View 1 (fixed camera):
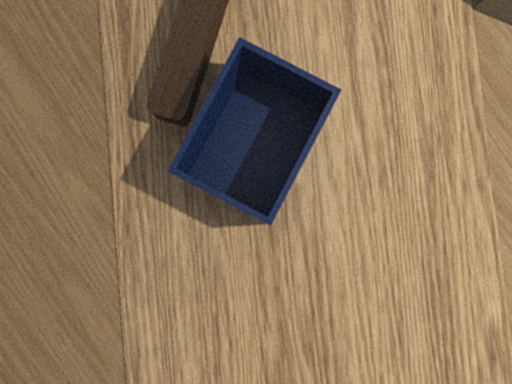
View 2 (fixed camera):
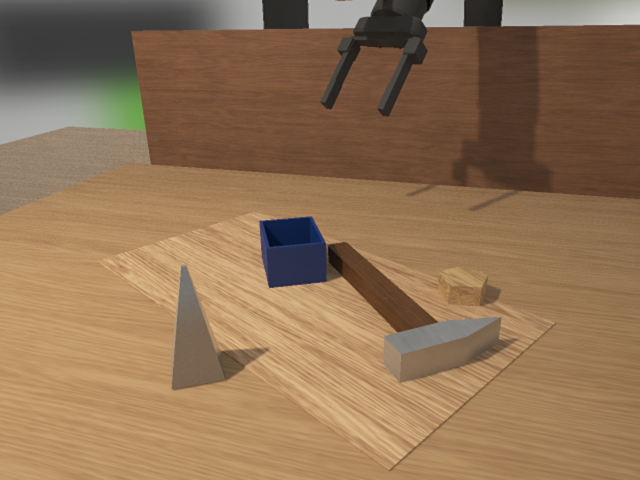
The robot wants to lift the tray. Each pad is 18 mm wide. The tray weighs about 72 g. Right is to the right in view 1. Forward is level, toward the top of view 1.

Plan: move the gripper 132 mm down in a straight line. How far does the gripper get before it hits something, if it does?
All the way
